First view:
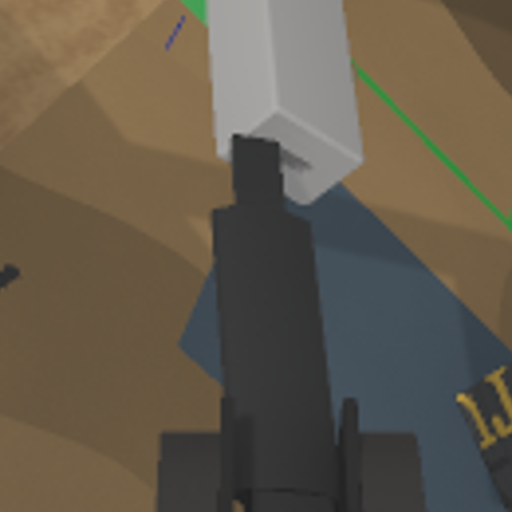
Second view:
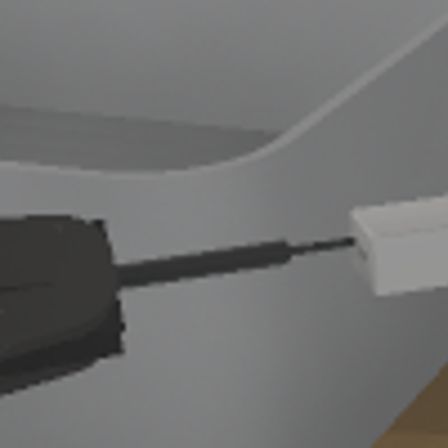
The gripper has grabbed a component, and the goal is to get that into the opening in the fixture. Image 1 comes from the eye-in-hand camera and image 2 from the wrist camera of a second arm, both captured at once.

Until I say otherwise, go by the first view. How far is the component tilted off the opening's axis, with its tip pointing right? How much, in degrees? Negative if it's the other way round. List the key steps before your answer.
Tip at (254, 141)
30 mm back along its center line: (280, 426)
If it were straight, that would be at (279, 425)
The difference has a component of 1.5 px right
At about 12.99 px/mm, that's 1.5 / 12.99 = 0.1 mm
Its rear end leans asin(0.1 / 30) = 0° that way
=> 0
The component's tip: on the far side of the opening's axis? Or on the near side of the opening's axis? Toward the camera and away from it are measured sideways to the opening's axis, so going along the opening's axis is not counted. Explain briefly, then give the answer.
The first view: tip at (254, 141), opening at (291, 160)
The second view: tip at (352, 242), opening at (362, 252)
Let g be the gap along the axis, d the offset away from the first view's camera, and s the offset to the right in the first view
s ≈ -3.1 mm
In the first view it looks -2.0 mm out along the axis: 0.73 g + 0.68 d + 0.01 s = -2.0
In the second view it looks 1.1 mm out along the axis: 0.97 g - 0.1 d - 0.21 s = 1.1
Solving: g = 0.1 mm, d = -3.1 mm
=> Near side
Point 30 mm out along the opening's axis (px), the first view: (320, 441)
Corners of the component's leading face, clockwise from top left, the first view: (232, 133), (279, 141), (275, 149), (229, 141)
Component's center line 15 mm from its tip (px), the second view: (238, 259)
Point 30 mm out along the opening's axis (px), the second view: (130, 287)
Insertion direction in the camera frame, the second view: [0.97, -0.13, 0.19]
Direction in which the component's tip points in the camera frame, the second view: [0.97, -0.13, 0.20]
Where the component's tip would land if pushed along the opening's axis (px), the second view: (353, 241)
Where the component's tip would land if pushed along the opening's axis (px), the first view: (254, 139)
